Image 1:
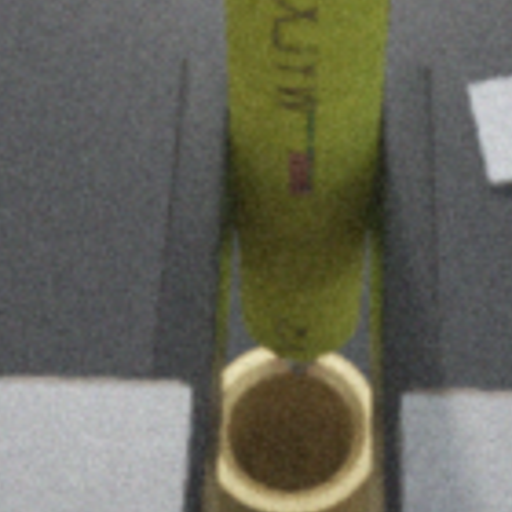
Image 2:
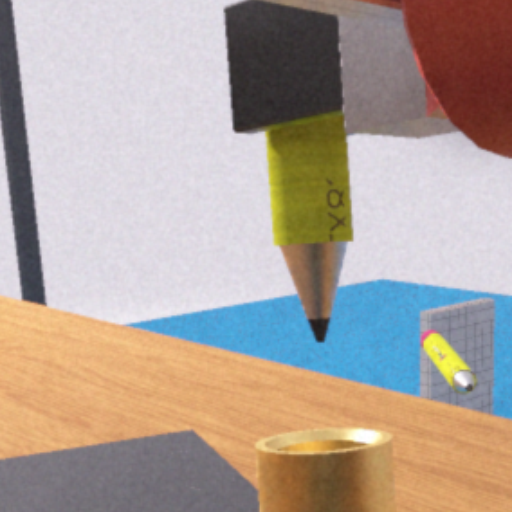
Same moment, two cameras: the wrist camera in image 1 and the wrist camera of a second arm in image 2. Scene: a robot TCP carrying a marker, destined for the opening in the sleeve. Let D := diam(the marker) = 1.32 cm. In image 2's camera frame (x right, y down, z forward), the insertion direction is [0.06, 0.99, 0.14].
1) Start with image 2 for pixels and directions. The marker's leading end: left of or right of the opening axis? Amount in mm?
right, 0.6 mm
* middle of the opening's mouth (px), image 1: [290, 426]
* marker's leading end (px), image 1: [299, 370]
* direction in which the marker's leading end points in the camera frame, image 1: [-0.01, 0.59, 0.81]
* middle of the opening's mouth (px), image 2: [323, 440]
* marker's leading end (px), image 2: [320, 342]
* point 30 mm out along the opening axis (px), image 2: [311, 260]
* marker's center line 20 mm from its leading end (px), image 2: [312, 220]
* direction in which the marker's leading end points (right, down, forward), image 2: [0.07, 0.99, 0.14]
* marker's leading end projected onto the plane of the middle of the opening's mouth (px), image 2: [327, 439]
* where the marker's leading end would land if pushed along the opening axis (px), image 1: [297, 425]
